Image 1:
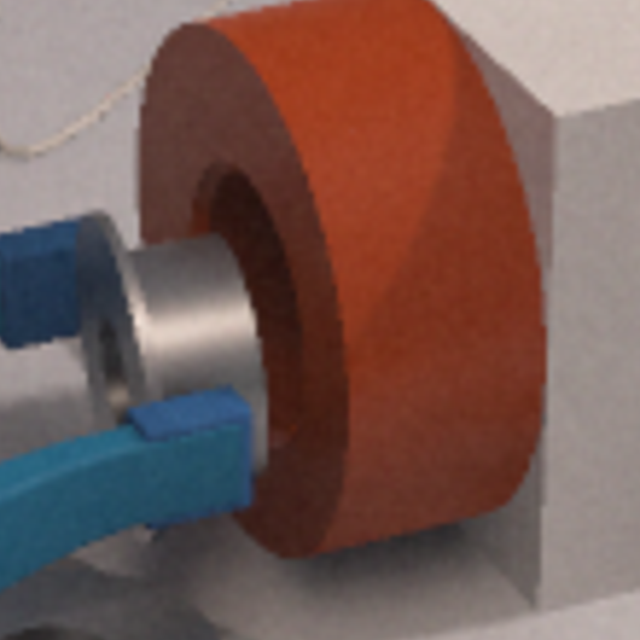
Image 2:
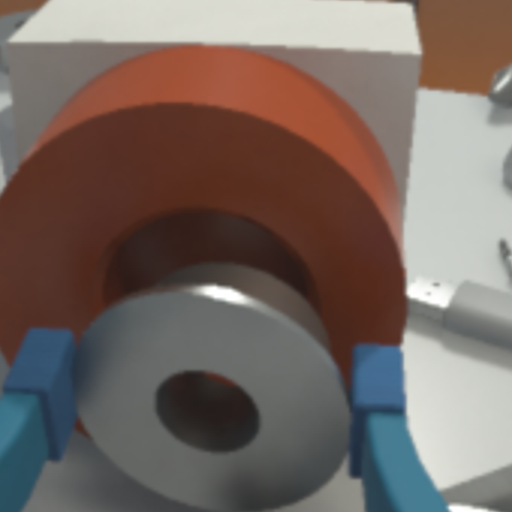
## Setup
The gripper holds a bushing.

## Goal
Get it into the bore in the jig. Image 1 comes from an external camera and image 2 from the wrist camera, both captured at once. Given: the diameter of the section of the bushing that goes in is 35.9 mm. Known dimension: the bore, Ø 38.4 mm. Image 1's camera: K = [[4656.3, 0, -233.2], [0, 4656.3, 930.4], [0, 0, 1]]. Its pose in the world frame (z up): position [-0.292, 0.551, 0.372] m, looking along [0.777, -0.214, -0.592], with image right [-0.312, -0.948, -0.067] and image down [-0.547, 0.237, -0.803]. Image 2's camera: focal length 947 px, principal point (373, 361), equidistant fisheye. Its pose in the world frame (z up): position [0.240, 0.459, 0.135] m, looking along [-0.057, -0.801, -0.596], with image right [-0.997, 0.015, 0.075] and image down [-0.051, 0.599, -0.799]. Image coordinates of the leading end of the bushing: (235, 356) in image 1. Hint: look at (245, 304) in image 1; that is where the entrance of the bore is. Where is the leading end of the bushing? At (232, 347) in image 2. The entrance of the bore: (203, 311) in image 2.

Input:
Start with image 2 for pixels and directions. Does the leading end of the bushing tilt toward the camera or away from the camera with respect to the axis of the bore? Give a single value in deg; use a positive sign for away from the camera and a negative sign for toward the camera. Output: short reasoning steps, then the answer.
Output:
Leading end at (232, 347)
10 mm back along its center line: (218, 382)
If it were straight, that would be at (226, 381)
The difference has a component of 3.2 px away from the camera
At about 4.56 px/mm, that's 3.2 / 4.56 = 0.7 mm
Its back end leans asin(0.7 / 10) = 4° that way, so its leading end points toward the camera
Final answer: -4

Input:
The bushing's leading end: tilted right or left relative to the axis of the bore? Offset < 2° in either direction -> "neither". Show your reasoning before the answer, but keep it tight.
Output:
Leading end at (232, 347)
10 mm back along its center line: (218, 382)
If it were straight, that would be at (226, 381)
The difference has a component of 7.5 px left
At about 5.82 px/mm, that's 7.5 / 5.82 = 1.3 mm
Its back end leans asin(1.3 / 10) = 7° that way, so its leading end points right
Final answer: Right

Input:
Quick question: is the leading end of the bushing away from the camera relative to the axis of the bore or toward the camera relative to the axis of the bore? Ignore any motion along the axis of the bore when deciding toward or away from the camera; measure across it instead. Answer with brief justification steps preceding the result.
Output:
Image 2: leading end at (232, 347), bore at (203, 311)
Image 1: leading end at (235, 356), bore at (245, 304)
Let g be the gap along the axis, d the offset away from image 2's camera, and s the offset to the right in image 2
s ≈ 6.4 mm
In image 2 it looks 5.1 mm out along the axis: 0.57 g + 0.82 d - 0.03 s = 5.1
In image 1 it looks 3.0 mm out along the axis: 0.94 g + 0.22 d - 0.25 s = 3.0
Solving: g = 4.0 mm, d = 3.6 mm
Final answer: Away
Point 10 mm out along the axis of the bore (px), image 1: (181, 318)
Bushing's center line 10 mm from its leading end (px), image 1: (168, 369)
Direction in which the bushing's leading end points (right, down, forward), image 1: [0.98, -0.19, 0.08]
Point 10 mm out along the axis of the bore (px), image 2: (196, 343)
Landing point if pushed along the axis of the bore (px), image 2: (234, 334)
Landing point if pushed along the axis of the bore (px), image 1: (261, 350)

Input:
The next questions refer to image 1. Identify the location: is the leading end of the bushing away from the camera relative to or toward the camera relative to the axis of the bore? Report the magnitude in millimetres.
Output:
2.3 mm toward

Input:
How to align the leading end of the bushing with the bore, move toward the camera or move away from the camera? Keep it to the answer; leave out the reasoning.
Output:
Away
